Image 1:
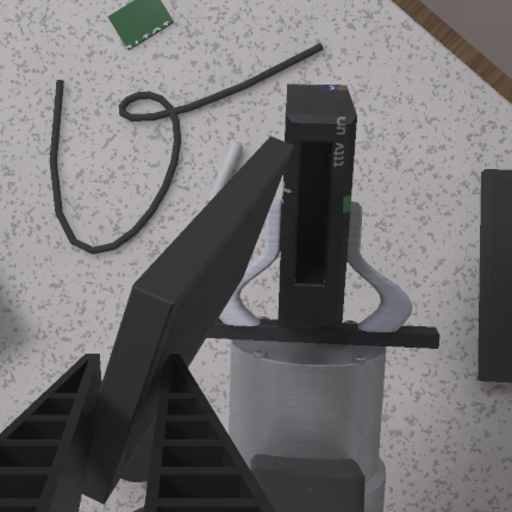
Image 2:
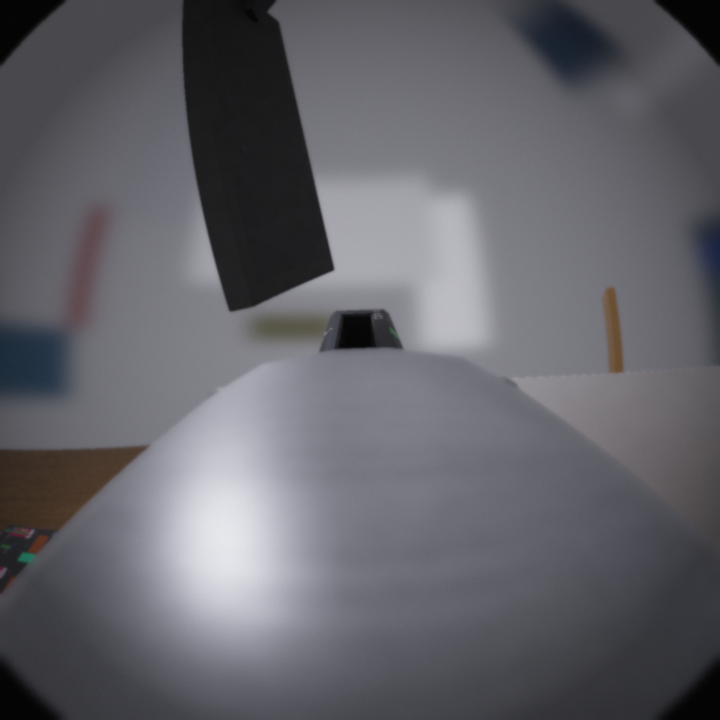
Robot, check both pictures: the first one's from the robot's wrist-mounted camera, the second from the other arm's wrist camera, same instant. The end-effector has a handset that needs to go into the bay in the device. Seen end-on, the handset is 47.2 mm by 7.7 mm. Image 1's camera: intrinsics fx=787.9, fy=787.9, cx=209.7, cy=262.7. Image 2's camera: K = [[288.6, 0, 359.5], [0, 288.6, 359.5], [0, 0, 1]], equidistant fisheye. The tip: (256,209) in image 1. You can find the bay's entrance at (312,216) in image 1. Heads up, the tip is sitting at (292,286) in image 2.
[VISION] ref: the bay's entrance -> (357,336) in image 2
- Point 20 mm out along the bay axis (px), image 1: (314,237)
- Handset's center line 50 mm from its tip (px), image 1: (214,267)
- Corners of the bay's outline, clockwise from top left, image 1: (301,143), (332,143), (323,285), (294,283)
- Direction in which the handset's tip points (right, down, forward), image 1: [0.27, -0.36, 0.89]
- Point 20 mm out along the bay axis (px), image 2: (354,263)
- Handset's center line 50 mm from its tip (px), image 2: (256,130)
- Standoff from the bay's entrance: 14 mm
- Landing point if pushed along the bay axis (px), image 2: (297,331)
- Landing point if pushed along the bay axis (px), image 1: (258,195)
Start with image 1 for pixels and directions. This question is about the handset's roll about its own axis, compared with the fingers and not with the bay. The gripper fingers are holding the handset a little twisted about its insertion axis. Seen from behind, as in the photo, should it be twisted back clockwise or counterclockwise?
Counterclockwise
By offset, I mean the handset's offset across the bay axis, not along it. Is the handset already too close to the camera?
Yes
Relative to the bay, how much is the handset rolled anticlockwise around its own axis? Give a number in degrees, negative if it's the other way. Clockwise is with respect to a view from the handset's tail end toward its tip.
-18.4
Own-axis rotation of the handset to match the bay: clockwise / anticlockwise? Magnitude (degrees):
Anticlockwise, 18.4°
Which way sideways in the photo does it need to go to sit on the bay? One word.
right
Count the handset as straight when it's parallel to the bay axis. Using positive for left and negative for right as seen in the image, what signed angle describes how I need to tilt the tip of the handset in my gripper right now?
9.8°
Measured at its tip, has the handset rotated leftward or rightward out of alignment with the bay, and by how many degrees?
Rightward, 9.8°
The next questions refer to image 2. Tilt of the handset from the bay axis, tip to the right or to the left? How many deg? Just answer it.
Right, 9.6°
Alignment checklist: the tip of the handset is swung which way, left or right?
right
